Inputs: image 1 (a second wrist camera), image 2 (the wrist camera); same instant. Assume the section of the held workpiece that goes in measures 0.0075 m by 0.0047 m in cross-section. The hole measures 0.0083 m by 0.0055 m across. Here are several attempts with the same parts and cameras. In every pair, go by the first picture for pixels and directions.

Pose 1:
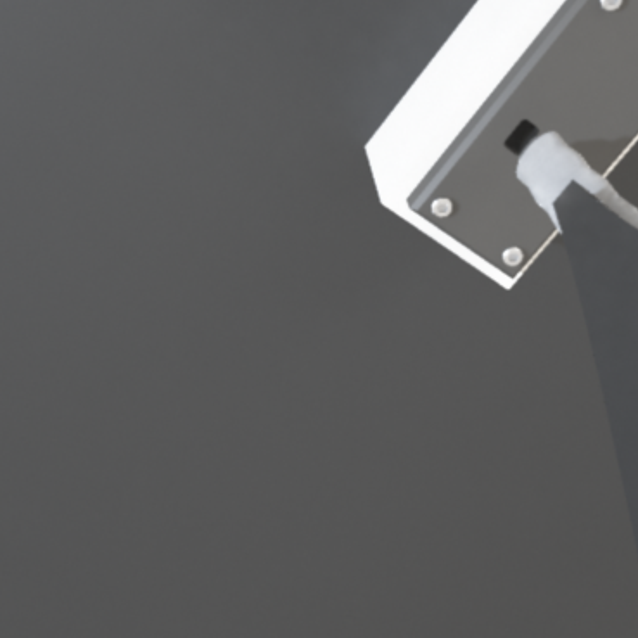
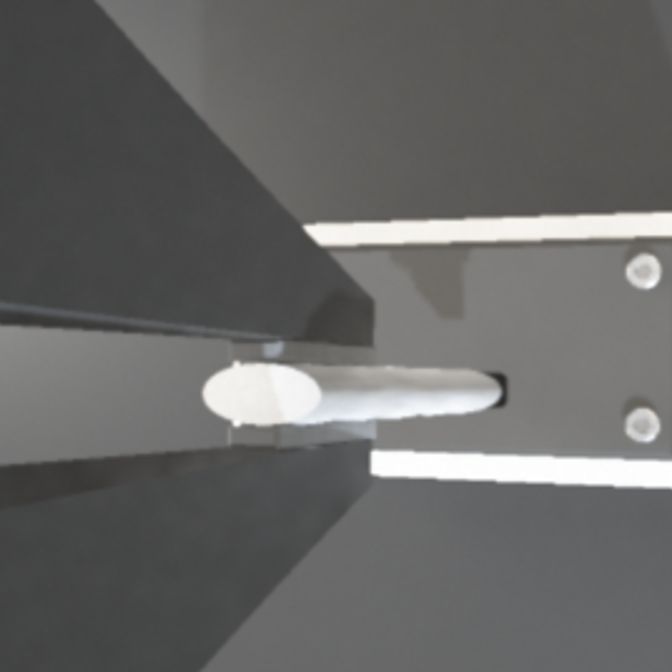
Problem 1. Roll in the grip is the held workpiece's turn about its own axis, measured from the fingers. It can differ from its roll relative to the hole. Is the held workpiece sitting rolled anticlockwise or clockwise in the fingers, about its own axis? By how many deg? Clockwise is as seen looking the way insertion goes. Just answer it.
0°
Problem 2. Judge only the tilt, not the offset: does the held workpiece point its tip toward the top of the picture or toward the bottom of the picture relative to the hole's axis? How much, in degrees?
0°
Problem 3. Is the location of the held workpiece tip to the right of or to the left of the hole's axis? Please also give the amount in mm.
0 mm
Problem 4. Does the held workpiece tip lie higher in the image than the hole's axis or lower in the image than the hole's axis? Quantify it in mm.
0 mm
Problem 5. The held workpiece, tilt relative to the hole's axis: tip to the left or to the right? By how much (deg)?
0°
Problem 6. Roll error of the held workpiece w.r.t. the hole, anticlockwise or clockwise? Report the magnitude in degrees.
0°

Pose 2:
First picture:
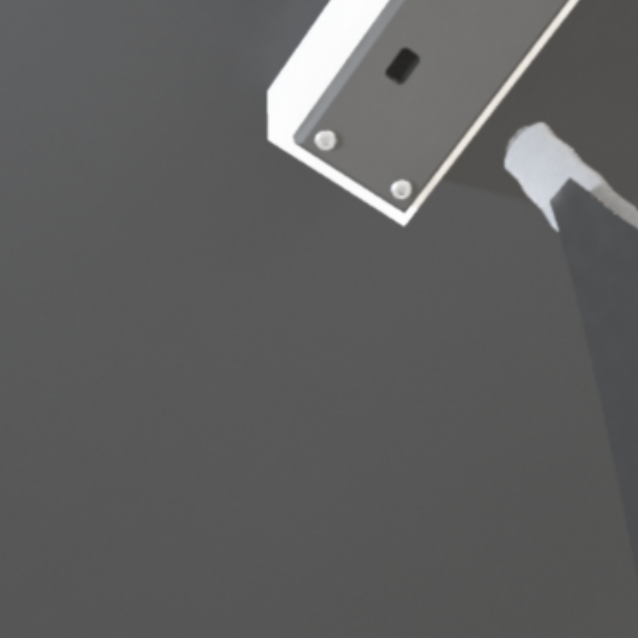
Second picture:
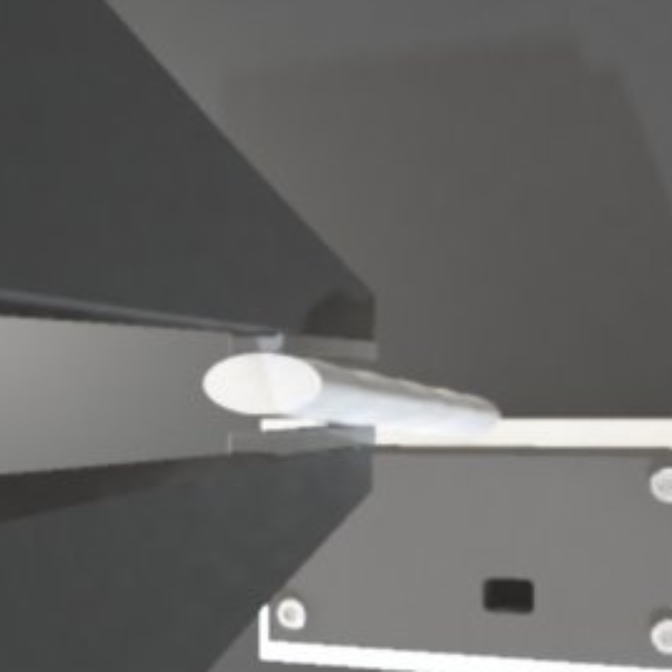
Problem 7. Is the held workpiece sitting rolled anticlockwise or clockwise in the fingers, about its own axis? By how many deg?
0°
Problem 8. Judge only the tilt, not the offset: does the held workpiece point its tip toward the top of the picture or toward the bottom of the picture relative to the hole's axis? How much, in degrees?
1° up
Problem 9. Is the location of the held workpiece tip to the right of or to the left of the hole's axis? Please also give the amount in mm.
24 mm right
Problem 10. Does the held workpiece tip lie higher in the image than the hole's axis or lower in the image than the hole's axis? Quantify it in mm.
14 mm lower
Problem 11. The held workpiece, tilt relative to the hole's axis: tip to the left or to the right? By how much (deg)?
2° left
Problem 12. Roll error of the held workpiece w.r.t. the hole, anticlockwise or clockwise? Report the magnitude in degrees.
1° clockwise

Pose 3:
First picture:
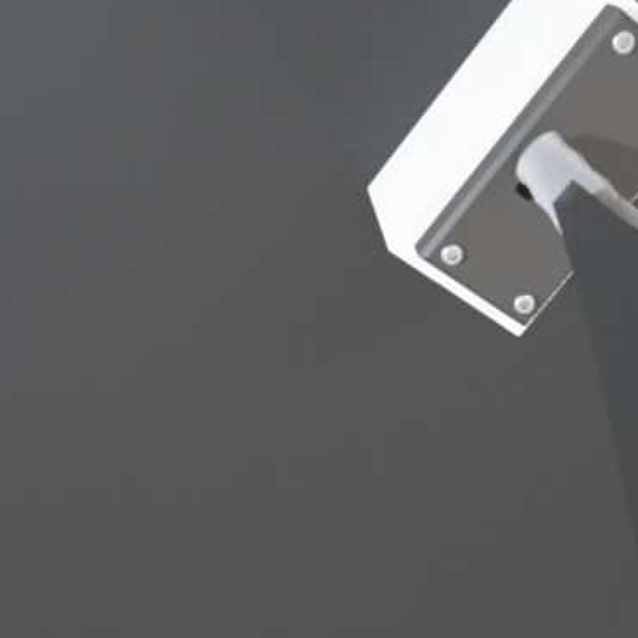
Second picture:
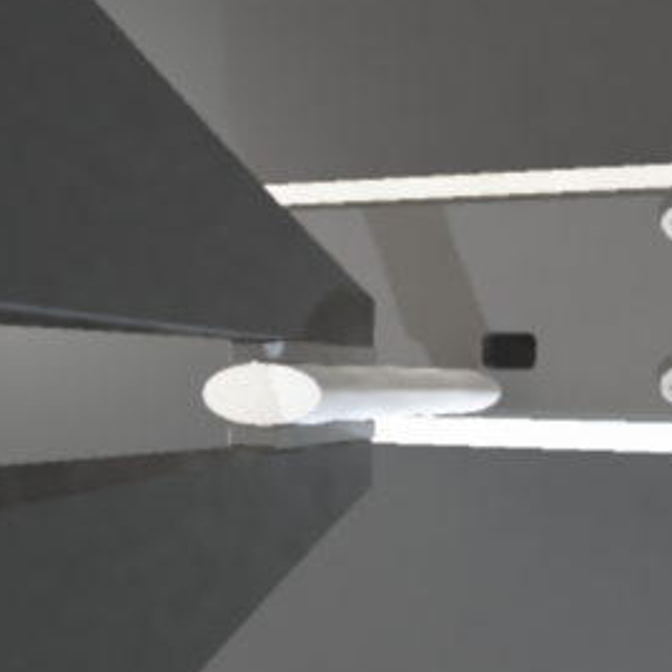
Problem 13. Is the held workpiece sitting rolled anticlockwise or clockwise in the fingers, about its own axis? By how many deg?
0°
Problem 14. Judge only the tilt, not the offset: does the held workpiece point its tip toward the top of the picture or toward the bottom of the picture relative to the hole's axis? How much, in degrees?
1° up
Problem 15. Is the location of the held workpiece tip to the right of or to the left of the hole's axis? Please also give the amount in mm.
1 mm left
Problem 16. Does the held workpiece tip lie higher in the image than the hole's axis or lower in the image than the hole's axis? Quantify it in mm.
8 mm higher
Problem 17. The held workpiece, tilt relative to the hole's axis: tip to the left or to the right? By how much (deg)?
1° right
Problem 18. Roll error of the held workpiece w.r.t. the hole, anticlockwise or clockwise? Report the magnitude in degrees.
0°

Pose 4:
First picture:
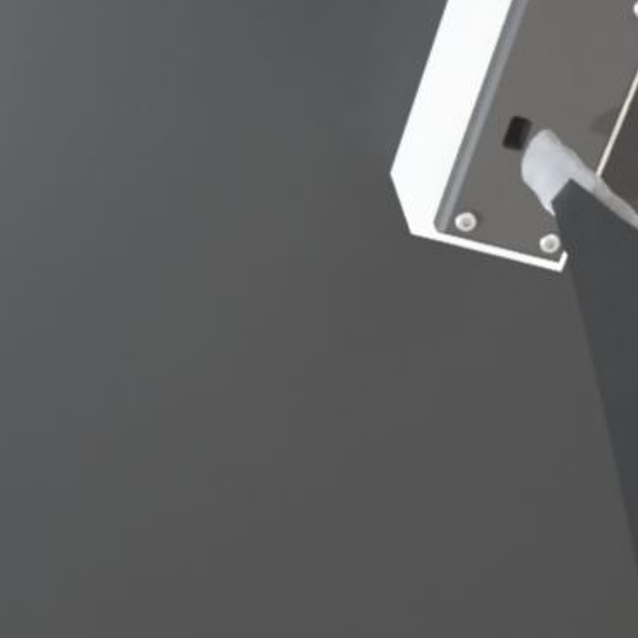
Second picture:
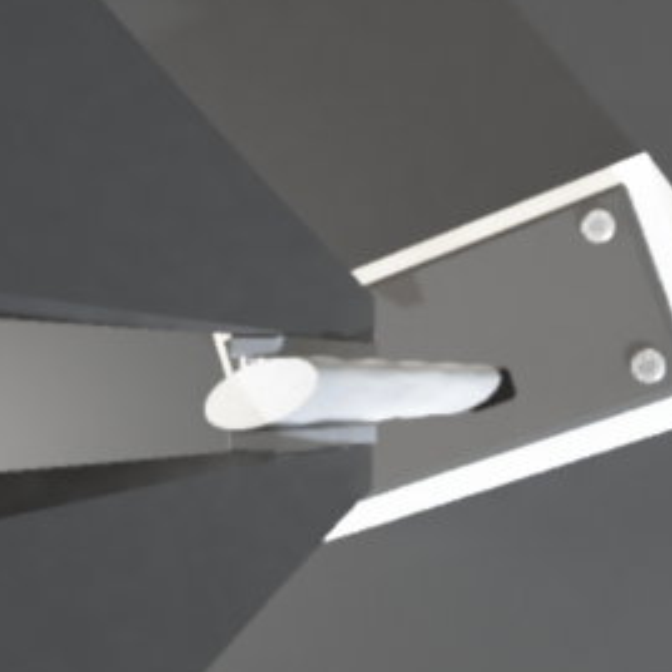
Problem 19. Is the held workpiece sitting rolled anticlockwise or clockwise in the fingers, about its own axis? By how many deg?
20° anticlockwise
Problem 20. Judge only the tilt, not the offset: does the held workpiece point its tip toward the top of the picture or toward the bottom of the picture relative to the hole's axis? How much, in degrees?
0°
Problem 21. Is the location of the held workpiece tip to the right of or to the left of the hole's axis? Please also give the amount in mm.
0 mm
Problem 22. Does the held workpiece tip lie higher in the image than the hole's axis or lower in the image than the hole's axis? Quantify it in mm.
0 mm
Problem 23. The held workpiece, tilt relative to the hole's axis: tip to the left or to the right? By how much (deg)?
0°
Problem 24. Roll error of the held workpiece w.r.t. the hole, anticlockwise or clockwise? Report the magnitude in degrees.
0°

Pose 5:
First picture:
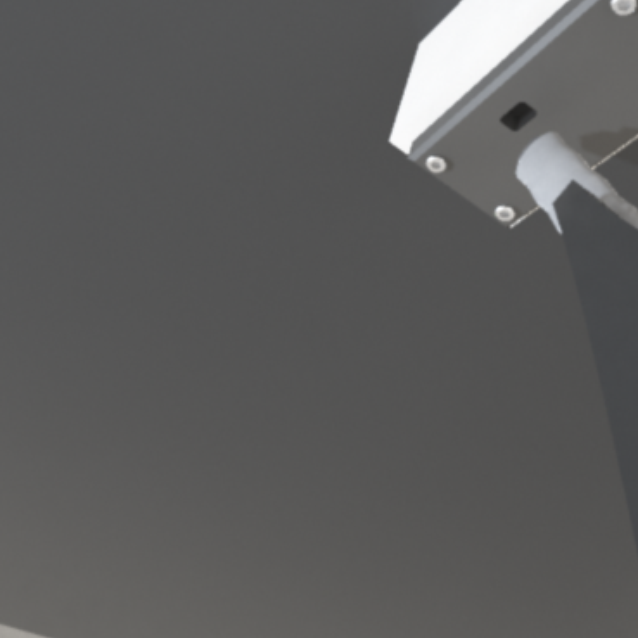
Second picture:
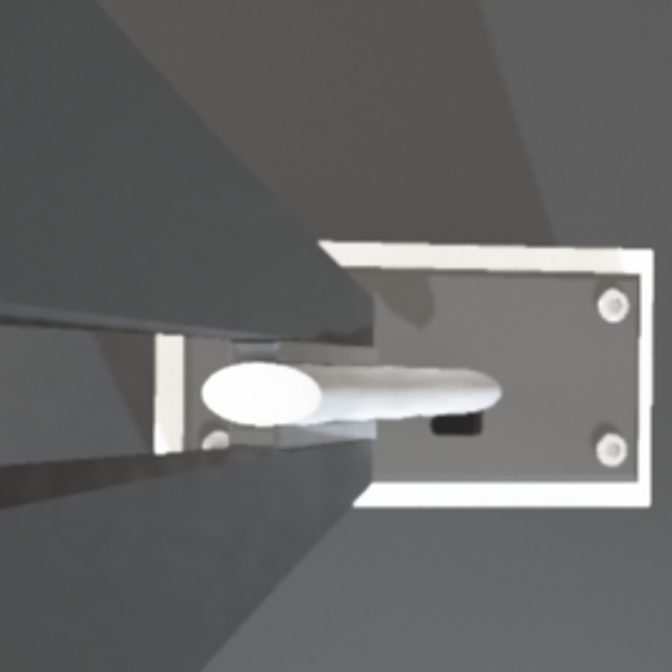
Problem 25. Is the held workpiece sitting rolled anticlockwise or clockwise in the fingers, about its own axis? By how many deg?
1° clockwise
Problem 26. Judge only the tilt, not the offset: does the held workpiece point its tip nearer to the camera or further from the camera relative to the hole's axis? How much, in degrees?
23° further
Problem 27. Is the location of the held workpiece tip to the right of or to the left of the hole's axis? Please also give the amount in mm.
4 mm right
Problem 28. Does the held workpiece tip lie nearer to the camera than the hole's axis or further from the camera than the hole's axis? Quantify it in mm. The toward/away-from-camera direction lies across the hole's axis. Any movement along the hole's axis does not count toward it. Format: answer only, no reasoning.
3 mm further
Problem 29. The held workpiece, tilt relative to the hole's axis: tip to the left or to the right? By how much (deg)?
17° left
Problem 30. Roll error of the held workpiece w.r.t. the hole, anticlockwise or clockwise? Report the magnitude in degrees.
1° clockwise
